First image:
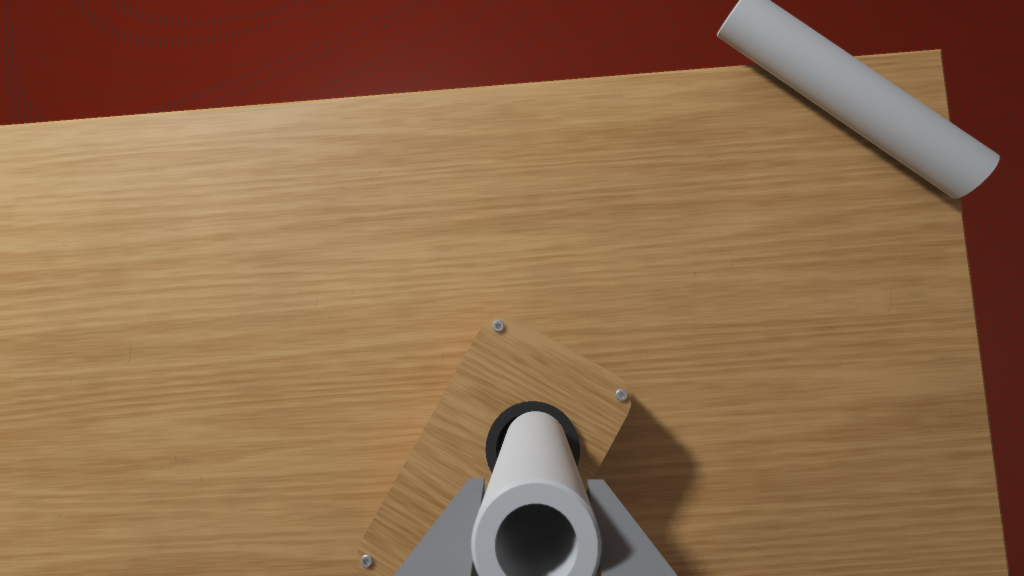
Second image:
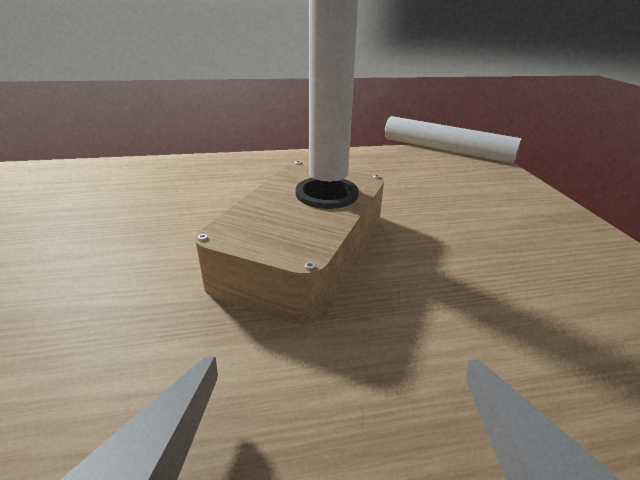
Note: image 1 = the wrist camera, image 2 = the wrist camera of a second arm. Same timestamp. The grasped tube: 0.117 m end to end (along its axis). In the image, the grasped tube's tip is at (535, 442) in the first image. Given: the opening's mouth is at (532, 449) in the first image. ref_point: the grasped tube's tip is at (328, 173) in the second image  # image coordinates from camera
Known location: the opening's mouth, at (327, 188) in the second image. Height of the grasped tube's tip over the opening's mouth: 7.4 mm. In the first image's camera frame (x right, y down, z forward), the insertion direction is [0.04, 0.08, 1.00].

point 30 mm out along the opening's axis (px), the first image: (532, 466)
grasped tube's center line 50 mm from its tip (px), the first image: (535, 468)
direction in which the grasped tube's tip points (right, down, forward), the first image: [0.03, 0.09, 0.99]
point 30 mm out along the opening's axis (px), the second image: (328, 134)
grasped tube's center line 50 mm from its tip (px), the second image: (331, 74)
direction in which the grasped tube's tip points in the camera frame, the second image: [-0.02, 0.85, 0.53]
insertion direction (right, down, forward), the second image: [-0.03, 0.84, 0.54]
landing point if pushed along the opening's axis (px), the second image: (328, 185)
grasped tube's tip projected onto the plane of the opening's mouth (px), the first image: (535, 438)
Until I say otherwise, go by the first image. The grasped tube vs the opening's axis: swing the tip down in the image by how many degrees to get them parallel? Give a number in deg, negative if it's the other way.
-1
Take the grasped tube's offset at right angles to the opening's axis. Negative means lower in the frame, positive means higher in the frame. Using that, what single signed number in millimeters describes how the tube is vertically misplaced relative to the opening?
+3.8 mm
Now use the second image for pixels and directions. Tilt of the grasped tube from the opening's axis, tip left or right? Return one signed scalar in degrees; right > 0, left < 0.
0
